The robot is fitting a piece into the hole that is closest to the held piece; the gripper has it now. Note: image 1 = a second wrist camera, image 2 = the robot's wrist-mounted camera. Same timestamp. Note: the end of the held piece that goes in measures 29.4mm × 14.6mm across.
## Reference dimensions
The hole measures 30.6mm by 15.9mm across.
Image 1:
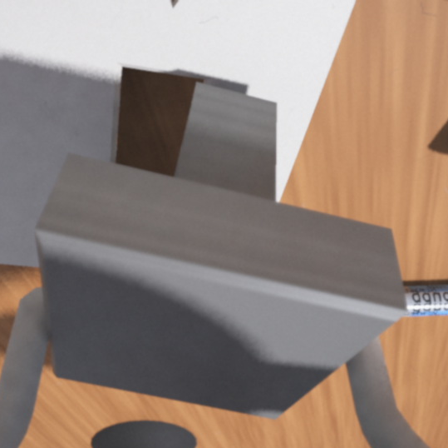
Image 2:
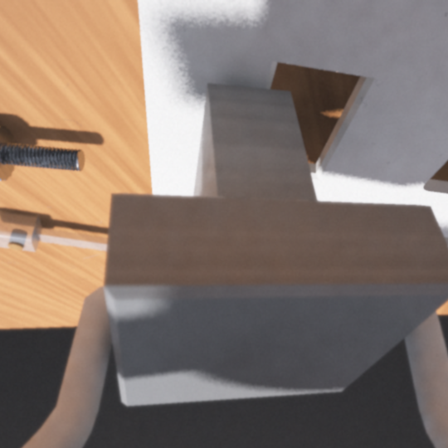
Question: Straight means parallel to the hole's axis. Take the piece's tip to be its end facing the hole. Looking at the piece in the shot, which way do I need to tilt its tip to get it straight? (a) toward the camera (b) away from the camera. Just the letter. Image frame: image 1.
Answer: b

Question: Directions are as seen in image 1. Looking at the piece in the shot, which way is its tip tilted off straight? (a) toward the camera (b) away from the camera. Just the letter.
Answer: a

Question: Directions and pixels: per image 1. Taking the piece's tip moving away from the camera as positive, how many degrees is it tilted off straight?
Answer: -9°

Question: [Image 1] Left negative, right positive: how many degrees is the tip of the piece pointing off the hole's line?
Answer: 9°

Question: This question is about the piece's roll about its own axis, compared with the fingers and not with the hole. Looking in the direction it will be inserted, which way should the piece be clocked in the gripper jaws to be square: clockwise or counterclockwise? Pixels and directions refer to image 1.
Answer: Counterclockwise

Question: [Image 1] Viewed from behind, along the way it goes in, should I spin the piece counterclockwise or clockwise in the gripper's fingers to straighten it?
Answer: counterclockwise

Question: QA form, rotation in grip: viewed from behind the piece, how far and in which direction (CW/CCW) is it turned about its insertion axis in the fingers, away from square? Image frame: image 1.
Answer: 12° CW

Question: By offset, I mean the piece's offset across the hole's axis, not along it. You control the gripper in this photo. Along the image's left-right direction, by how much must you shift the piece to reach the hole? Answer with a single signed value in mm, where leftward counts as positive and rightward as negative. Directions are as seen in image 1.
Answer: +13 mm

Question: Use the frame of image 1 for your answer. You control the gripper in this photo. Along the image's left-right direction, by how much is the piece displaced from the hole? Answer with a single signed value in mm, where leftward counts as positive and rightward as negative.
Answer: -13 mm

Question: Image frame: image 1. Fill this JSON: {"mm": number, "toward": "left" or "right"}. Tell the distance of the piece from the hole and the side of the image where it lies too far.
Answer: {"mm": 13, "toward": "right"}

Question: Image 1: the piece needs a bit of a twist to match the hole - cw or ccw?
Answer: ccw
